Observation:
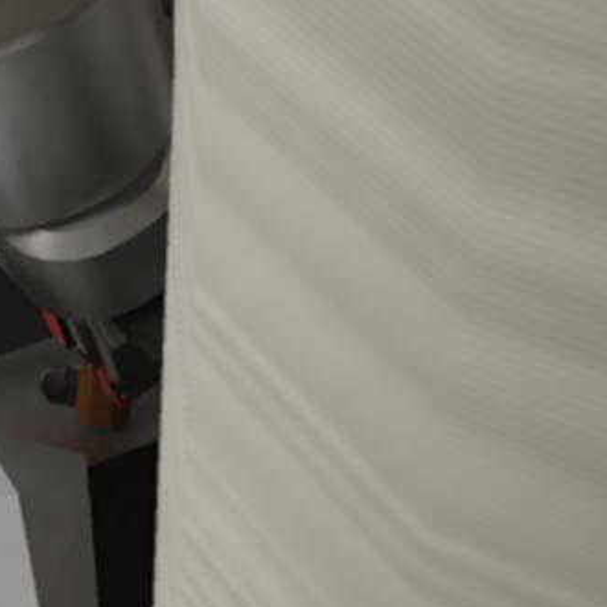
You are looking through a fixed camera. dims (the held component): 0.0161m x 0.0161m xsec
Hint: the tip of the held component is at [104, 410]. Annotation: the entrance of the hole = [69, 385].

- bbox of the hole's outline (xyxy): [40, 365, 97, 405]
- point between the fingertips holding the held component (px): [114, 347]
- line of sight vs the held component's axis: 52.2°
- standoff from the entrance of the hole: 2.2 mm
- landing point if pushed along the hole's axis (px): [103, 416]

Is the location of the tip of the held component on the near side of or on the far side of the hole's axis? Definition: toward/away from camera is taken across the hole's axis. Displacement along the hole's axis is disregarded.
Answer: near side

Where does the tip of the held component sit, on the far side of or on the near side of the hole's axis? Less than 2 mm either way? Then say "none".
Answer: near side

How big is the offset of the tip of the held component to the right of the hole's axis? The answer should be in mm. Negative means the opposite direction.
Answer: 11.3

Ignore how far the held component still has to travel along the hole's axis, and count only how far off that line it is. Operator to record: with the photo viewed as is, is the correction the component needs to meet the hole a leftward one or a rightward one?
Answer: Leftward

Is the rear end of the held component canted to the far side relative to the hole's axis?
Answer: yes
